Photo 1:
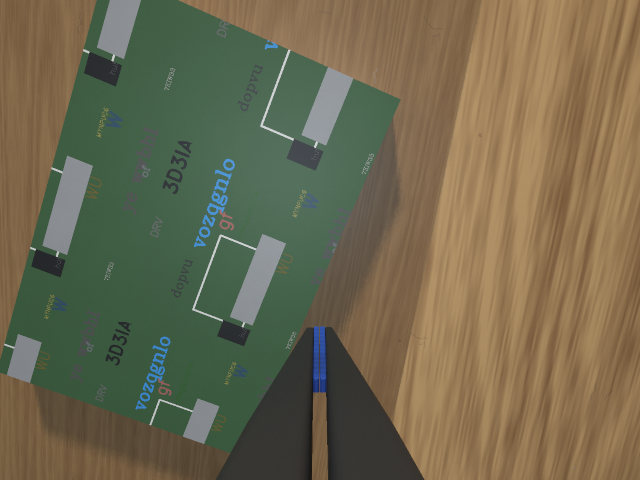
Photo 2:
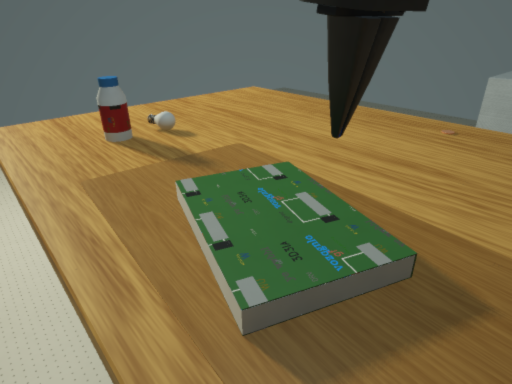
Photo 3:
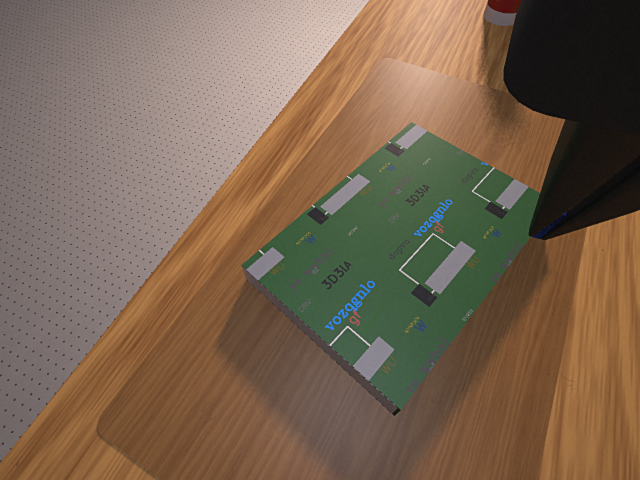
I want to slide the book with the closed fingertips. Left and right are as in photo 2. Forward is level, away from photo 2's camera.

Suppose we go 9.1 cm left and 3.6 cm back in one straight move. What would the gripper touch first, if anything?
Nothing
